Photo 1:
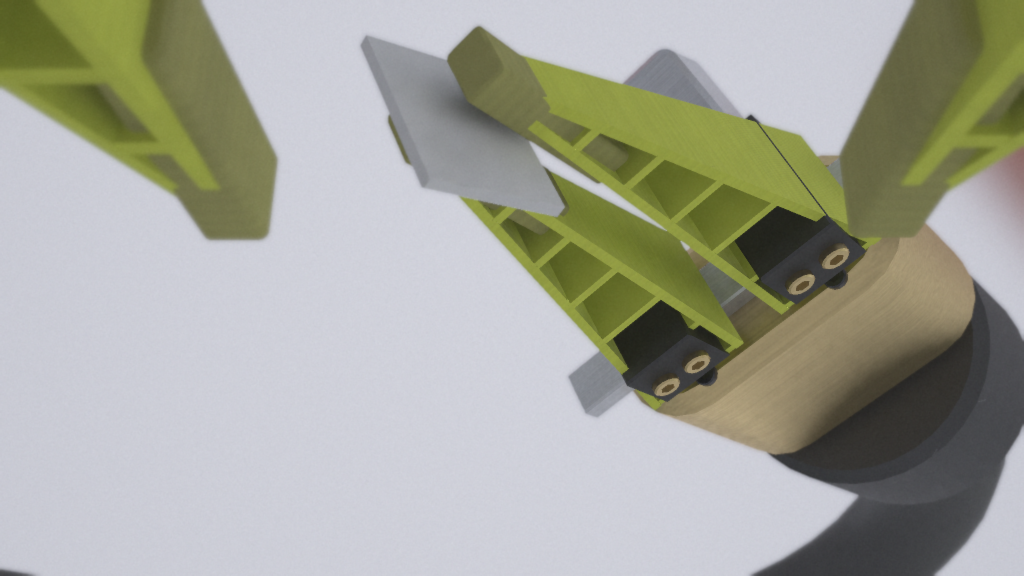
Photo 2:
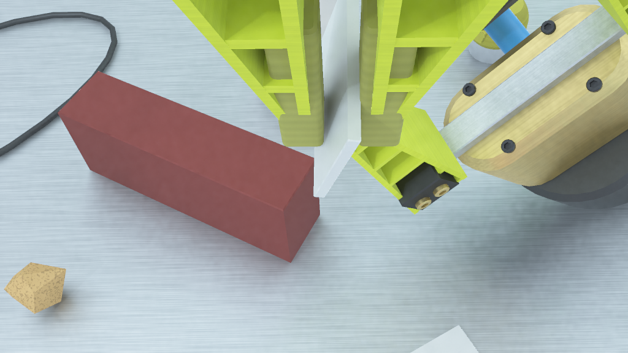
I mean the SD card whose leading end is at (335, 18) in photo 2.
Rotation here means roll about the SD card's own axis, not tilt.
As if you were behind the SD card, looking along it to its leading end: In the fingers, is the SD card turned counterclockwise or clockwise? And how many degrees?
clockwise, 15°
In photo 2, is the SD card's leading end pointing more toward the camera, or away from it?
away
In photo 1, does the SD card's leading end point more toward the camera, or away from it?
toward
